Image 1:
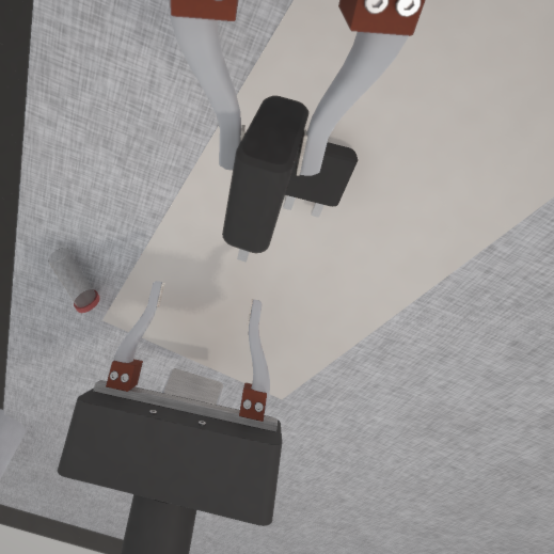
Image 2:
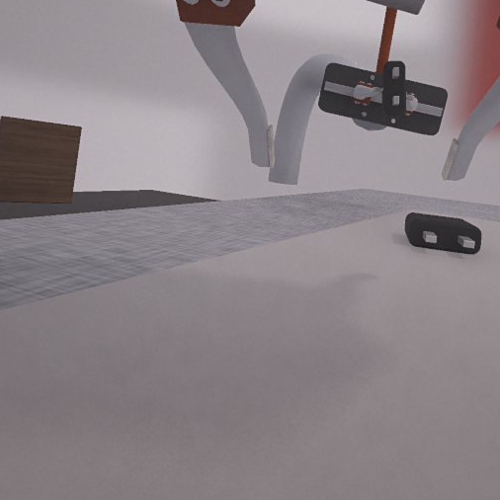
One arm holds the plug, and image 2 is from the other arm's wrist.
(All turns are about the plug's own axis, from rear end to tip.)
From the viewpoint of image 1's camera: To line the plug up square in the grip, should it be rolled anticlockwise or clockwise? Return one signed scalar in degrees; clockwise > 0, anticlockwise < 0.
-14
